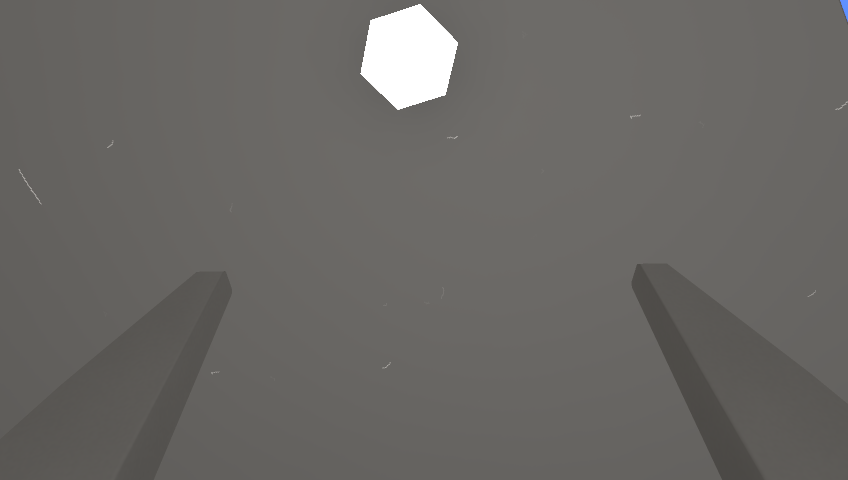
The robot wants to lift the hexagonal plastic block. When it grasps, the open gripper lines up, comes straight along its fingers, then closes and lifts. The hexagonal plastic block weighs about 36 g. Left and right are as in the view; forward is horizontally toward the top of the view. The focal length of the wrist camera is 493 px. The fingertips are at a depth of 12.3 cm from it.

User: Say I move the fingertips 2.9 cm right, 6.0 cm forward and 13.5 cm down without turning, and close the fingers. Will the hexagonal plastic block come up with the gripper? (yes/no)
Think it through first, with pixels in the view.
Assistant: Open fingertips: [383, 56] and [596, 51]
Their height above the table: 2.1 cm
Way in: a finger hits the hexagonal plastic block at [382, 68].
Answer: no
